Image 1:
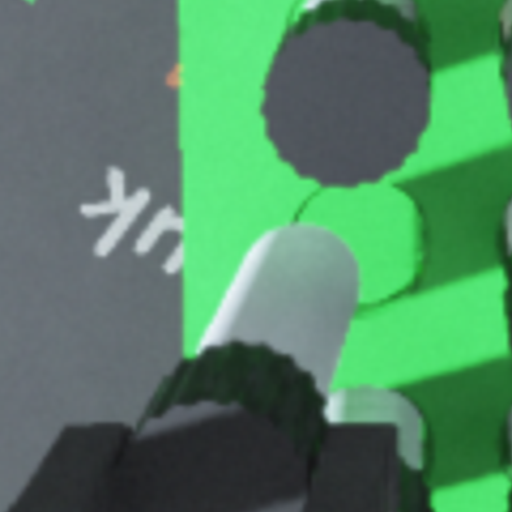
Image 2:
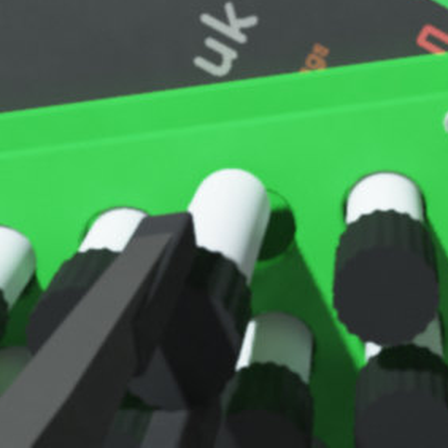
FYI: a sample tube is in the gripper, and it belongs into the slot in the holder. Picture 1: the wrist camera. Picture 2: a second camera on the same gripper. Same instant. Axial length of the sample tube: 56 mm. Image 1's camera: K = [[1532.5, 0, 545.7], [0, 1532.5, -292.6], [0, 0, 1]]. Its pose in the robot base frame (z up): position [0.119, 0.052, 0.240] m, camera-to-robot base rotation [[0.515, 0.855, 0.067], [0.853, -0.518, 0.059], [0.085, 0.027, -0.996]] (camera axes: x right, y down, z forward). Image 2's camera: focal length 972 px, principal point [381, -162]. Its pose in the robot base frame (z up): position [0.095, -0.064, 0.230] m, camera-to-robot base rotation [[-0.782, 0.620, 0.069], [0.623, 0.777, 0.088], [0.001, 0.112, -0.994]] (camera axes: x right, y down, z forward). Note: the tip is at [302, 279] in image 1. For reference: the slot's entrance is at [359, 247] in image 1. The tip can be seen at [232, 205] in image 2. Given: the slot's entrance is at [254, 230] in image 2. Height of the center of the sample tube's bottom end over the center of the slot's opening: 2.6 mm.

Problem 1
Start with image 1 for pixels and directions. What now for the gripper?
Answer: Swing the sample tube's rear end 5° right, pivoting on its tip. Move the sample tube 0.007 m right and 0.004 m toward the camera. Then slide it straight in.

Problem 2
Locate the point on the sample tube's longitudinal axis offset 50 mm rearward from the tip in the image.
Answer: [223, 469]

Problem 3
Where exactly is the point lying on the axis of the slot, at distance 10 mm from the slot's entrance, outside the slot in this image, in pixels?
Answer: [356, 276]

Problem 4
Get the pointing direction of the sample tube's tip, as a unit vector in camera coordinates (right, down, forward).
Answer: [0.01, -0.02, 1.00]

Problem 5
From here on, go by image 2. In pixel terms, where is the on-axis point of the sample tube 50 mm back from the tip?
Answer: [184, 327]

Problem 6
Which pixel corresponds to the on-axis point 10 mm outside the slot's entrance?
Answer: [247, 255]

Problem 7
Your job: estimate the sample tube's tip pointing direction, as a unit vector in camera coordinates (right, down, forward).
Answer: [0.01, -0.02, 1.00]

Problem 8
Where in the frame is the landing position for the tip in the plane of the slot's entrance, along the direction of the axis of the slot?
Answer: [234, 199]

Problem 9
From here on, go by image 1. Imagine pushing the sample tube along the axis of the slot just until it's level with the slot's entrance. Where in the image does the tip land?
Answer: [304, 272]
